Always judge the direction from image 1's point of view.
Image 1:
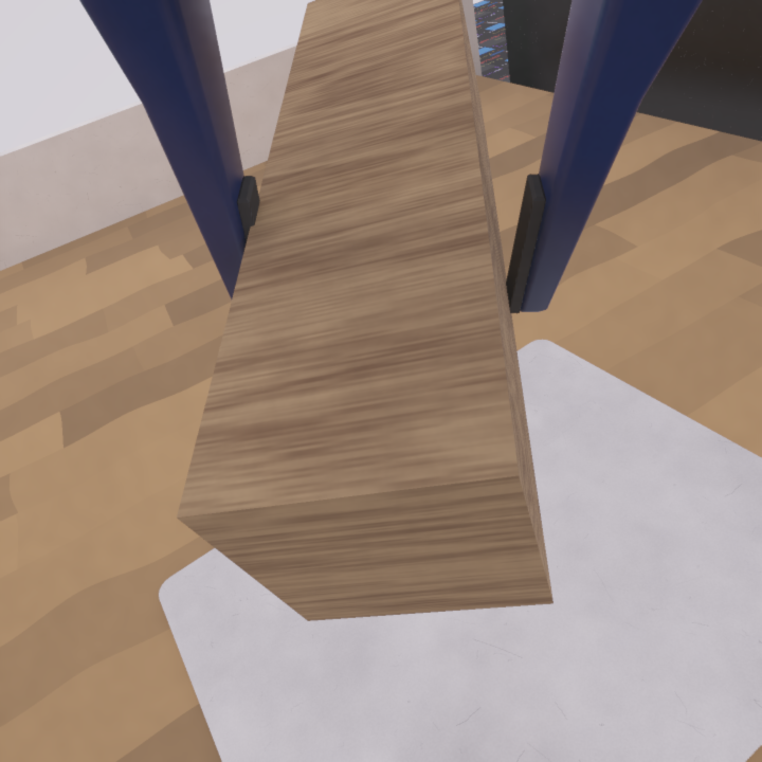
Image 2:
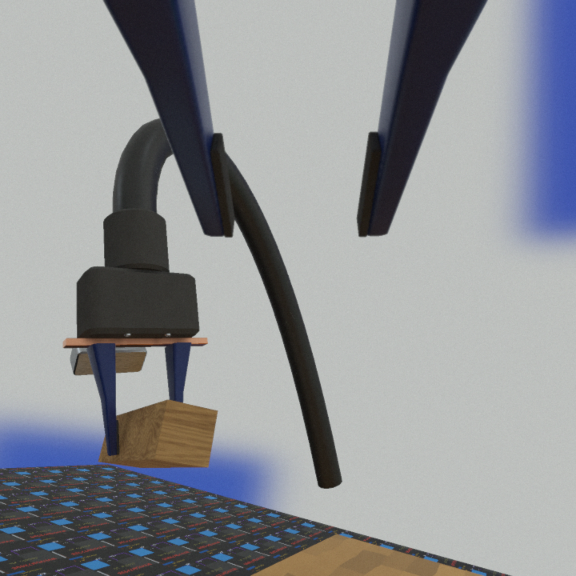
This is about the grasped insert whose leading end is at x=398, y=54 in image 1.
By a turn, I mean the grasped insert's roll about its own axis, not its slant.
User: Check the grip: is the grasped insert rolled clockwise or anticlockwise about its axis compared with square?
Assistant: Anticlockwise
